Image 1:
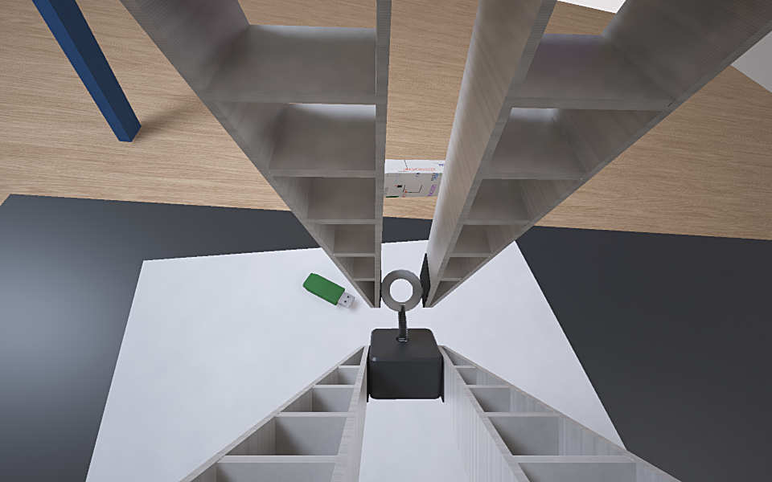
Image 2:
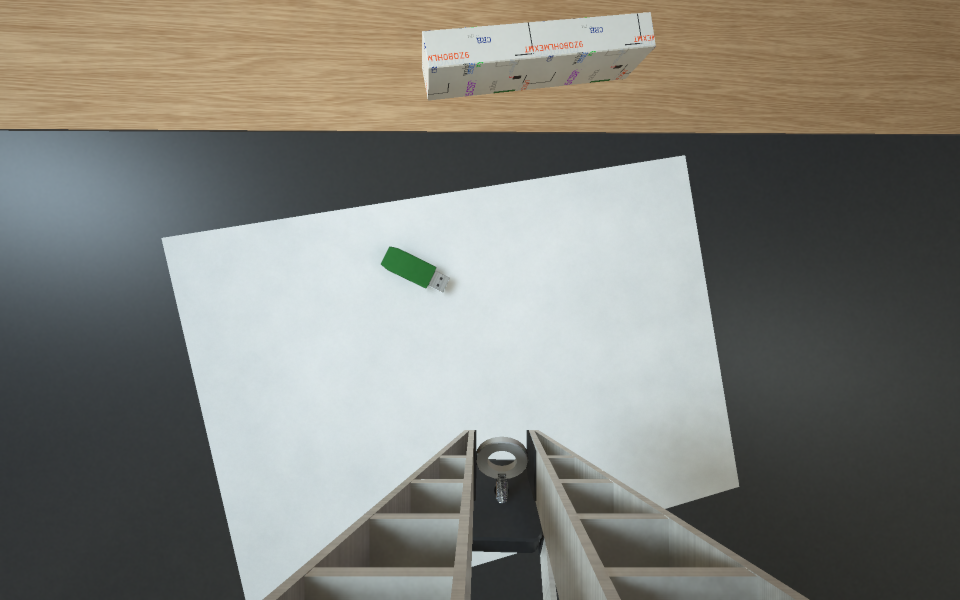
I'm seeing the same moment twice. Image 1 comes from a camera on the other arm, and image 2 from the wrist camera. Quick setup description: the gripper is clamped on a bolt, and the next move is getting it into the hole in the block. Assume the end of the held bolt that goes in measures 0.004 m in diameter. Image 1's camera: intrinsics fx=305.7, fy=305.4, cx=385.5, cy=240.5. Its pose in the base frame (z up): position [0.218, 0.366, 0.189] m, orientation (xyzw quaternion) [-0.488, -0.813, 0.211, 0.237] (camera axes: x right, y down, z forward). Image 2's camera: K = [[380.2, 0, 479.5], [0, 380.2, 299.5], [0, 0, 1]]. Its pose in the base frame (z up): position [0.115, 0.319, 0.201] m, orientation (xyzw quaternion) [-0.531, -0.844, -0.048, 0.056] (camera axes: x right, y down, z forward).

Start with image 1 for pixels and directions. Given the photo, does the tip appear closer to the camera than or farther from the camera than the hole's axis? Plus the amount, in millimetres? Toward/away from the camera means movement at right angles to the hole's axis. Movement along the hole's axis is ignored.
closer, 3.4 mm
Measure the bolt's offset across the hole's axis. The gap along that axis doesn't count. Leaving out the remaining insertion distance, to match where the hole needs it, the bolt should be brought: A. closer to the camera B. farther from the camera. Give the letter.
B
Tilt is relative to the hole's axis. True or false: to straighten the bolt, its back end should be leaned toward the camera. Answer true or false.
true
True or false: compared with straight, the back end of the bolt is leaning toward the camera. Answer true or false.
false
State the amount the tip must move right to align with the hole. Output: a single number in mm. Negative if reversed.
-0.3
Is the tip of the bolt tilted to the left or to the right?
The tip is tilted to the right.
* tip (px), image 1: (403, 340)
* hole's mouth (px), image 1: (402, 338)
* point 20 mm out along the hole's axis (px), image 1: (402, 292)
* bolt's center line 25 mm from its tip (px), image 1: (400, 279)
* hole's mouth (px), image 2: (501, 489)
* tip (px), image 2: (501, 498)
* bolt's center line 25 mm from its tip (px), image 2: (501, 448)
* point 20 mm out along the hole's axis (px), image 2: (503, 467)
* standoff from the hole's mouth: 0.8 mm
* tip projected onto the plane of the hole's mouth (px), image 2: (501, 499)
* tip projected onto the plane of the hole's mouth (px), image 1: (403, 342)
